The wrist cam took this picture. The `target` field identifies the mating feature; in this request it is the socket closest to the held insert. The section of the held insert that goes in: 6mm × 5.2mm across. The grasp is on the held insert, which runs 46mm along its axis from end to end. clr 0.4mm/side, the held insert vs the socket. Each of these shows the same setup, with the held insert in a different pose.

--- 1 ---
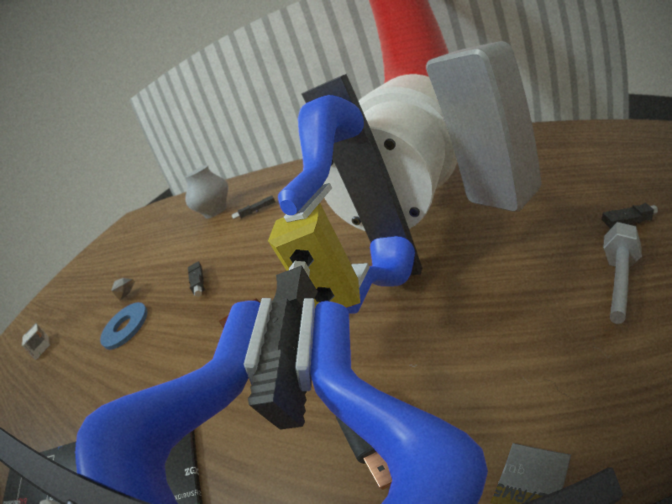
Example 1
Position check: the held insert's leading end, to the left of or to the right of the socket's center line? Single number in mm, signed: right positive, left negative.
0

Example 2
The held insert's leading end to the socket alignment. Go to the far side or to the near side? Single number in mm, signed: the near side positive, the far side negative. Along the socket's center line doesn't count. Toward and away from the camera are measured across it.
0

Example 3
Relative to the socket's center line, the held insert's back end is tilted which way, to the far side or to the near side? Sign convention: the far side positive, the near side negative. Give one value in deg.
0
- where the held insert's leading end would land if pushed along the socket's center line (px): (301, 259)

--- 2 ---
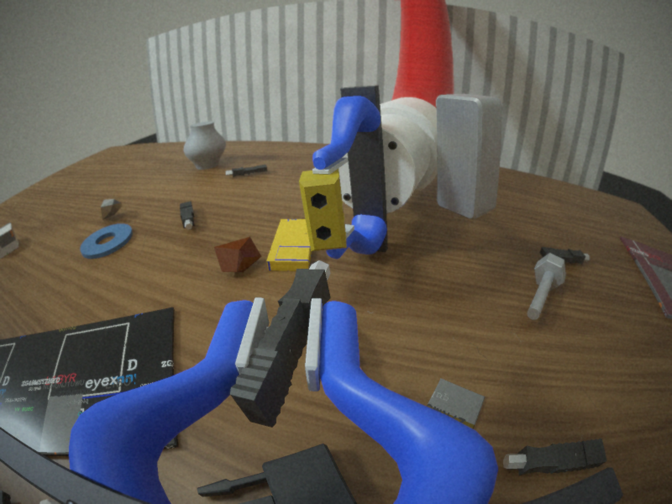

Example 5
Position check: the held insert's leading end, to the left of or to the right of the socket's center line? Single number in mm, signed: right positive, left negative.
3

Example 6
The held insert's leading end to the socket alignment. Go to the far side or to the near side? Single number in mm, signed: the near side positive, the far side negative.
1

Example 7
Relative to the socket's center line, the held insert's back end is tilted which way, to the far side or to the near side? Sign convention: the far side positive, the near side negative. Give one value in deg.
3
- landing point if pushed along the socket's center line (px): (326, 204)
